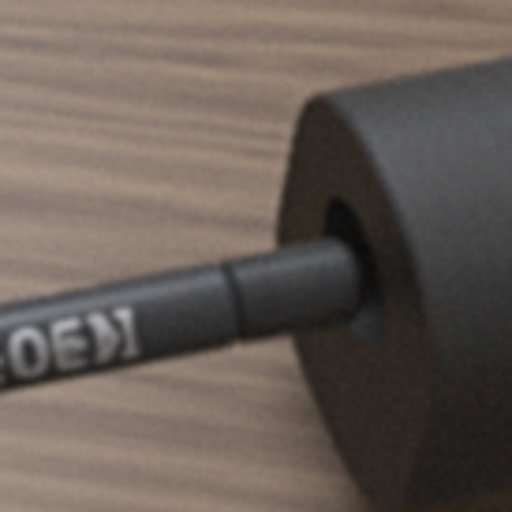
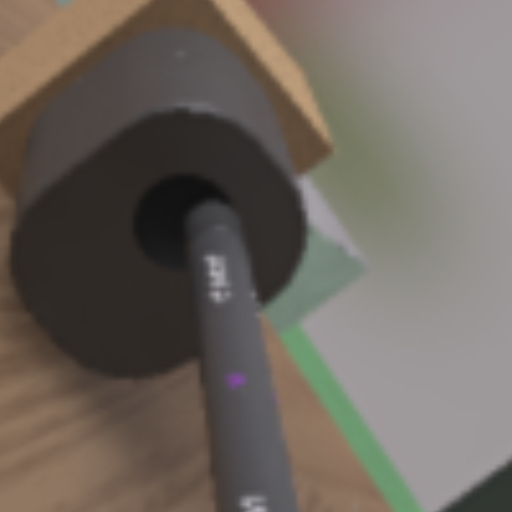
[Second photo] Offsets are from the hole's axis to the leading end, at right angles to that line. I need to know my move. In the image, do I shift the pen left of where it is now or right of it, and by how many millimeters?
Left of it, 3.3 mm
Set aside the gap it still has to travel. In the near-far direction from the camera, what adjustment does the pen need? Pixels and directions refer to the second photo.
Move it nearer the camera.
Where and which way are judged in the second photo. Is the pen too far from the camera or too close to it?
Too far from the camera, by 0.6 mm.
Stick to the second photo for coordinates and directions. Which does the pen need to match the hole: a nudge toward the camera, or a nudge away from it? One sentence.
It needs a nudge toward the camera.
